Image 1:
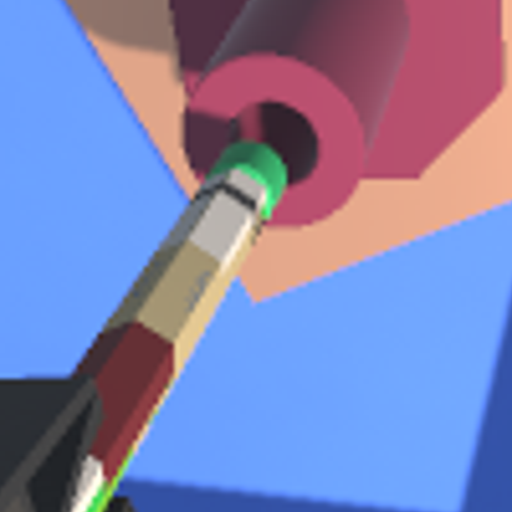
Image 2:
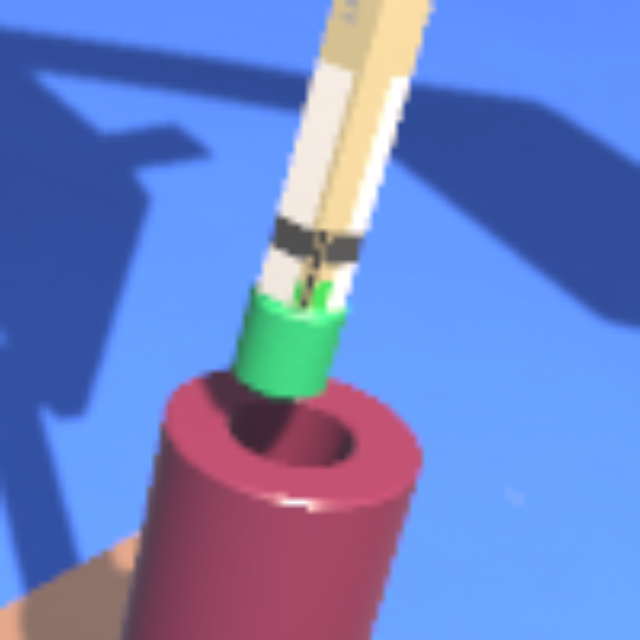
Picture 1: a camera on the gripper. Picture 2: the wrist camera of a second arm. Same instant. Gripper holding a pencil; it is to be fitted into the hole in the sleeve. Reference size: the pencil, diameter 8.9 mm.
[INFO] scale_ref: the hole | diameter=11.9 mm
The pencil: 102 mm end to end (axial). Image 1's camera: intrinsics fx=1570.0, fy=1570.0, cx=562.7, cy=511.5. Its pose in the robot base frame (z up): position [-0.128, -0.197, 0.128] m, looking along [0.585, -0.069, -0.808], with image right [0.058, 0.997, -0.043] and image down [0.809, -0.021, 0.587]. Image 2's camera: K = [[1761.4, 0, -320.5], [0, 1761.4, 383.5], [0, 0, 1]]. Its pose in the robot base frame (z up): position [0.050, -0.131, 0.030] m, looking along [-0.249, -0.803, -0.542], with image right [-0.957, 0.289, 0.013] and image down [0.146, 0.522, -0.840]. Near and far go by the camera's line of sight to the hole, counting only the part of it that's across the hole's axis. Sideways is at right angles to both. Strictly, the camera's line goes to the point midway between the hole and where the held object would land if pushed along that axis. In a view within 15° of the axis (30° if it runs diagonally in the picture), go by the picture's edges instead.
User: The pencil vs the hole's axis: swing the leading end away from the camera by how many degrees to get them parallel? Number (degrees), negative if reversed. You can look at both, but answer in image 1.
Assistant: -2

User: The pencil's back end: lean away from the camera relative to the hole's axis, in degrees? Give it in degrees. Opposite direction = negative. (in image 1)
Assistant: -2

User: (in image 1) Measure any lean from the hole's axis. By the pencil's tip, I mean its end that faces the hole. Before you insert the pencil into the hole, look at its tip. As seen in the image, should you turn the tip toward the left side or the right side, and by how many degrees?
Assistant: The left side, 2 degrees

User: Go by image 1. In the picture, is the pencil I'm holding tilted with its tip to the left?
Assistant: No
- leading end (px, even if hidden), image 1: [253, 171]
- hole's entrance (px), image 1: [272, 145]
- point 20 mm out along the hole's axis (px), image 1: [241, 210]
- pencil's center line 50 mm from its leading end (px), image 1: [145, 345]
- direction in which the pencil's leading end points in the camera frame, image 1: [0.06, -0.54, 0.84]
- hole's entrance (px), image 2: [291, 430]
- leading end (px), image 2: [276, 382]
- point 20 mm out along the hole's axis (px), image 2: [335, 248]
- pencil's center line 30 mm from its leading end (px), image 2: [357, 89]
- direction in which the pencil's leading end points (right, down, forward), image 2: [-0.06, 0.85, 0.52]
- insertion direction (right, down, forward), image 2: [-0.01, 0.84, 0.54]
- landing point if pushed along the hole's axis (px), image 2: [266, 422]
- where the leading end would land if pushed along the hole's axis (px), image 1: [261, 157]
